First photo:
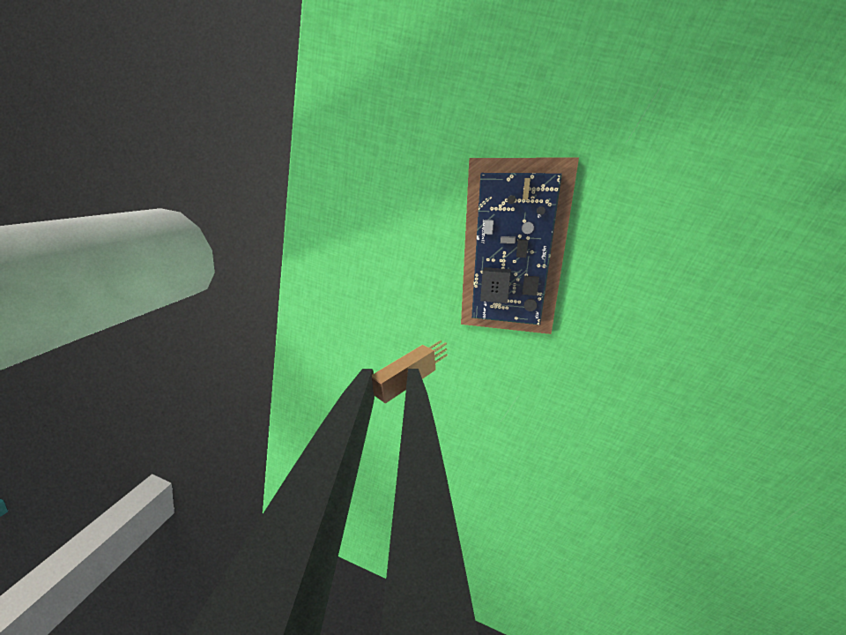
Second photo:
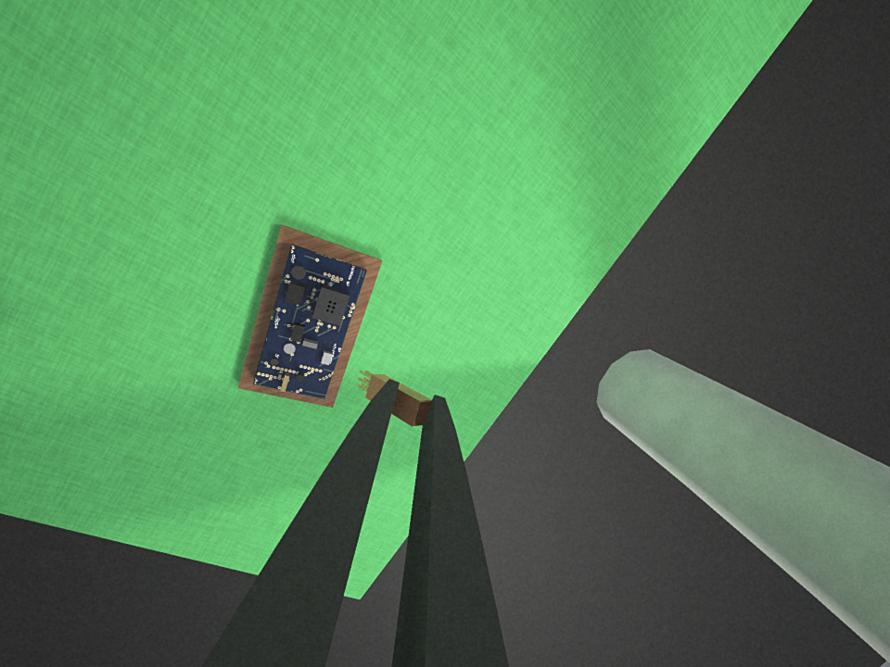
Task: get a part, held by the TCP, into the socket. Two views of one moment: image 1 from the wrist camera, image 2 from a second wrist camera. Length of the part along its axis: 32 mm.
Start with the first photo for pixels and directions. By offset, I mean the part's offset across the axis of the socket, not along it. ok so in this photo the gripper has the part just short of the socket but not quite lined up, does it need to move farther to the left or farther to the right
farther to the right

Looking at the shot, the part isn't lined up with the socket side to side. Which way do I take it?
Right

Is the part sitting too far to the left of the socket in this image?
Yes

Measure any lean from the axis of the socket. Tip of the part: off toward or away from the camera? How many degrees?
Toward, 19°

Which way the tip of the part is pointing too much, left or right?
It points too much to the right.
